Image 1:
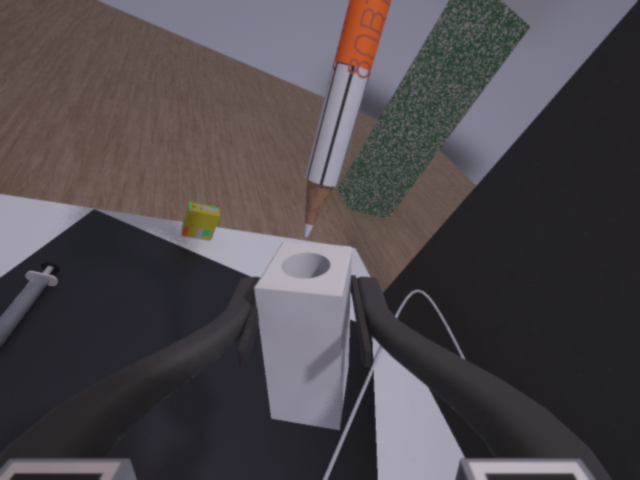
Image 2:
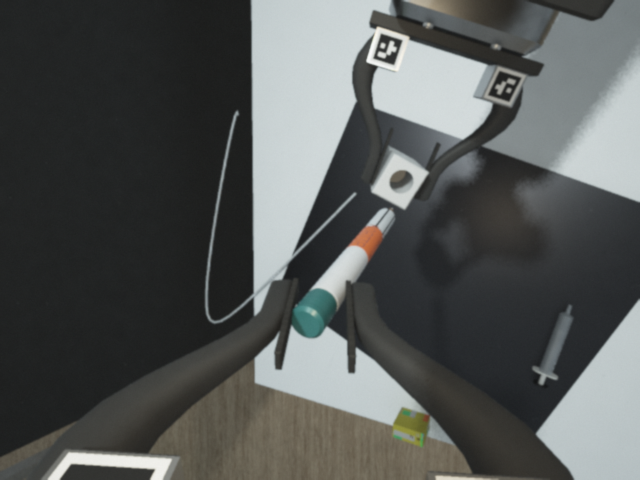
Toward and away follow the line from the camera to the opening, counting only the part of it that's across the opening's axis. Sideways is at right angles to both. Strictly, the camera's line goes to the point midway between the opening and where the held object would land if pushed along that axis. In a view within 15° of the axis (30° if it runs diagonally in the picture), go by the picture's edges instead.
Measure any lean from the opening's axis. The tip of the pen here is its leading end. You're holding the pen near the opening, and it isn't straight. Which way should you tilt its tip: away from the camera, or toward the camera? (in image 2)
toward
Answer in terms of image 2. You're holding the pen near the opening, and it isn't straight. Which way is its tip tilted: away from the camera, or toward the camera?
away
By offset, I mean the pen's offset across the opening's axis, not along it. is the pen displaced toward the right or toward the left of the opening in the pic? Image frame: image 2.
toward the left
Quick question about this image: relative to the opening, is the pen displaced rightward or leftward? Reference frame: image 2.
It's displaced leftward.
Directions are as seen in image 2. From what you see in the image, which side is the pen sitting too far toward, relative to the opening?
The left
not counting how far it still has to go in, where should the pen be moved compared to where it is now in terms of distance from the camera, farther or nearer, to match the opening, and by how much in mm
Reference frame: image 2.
nearer, 12.7 mm
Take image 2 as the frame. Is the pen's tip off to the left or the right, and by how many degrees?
The right, 14°
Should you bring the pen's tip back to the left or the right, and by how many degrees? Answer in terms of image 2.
The left, 14°
